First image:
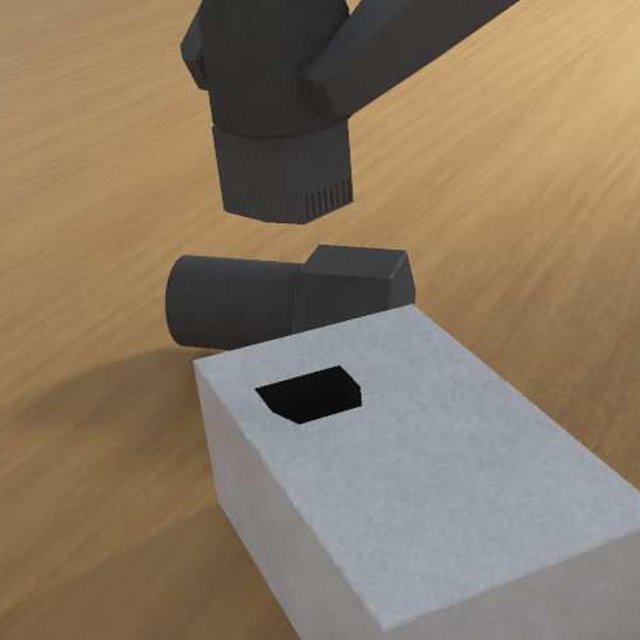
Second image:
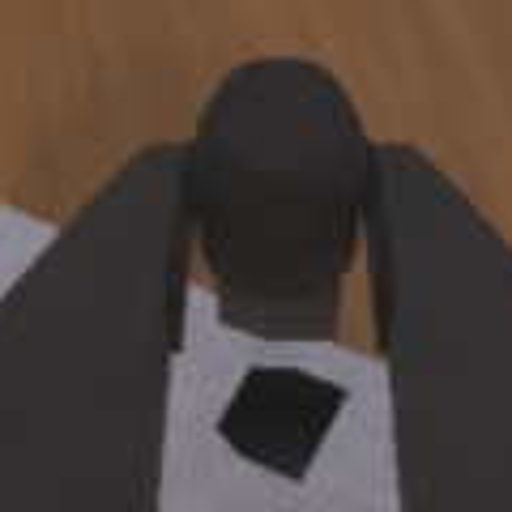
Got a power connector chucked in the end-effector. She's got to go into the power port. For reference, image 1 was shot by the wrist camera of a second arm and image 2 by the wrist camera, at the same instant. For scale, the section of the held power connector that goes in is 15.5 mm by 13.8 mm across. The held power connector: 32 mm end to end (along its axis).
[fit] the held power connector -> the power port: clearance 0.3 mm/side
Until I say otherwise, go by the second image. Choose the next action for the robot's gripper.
Twist the power connector 26° clockwise, as seen from its upper end. Then slide it straight in.
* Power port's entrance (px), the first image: [313, 395]
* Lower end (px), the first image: [294, 205]
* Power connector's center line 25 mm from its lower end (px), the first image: [275, 23]
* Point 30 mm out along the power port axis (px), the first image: [296, 224]
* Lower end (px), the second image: [277, 285]
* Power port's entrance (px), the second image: [278, 416]
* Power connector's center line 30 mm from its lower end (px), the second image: [280, 127]
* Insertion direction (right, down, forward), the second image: [0.00, 0.65, 0.76]
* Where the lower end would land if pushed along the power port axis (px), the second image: [278, 416]
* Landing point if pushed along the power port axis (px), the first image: [313, 395]
